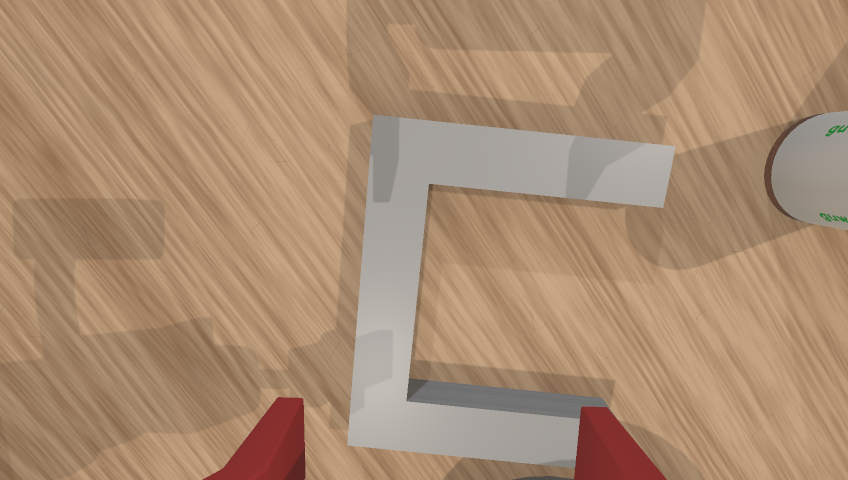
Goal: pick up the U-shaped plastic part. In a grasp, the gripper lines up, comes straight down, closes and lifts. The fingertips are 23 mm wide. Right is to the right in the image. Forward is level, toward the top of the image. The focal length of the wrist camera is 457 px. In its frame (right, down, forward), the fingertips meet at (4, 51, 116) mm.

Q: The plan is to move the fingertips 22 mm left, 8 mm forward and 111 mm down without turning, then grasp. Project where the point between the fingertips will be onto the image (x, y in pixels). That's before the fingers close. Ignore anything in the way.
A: (389, 286)

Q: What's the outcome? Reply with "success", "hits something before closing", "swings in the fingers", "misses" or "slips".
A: success
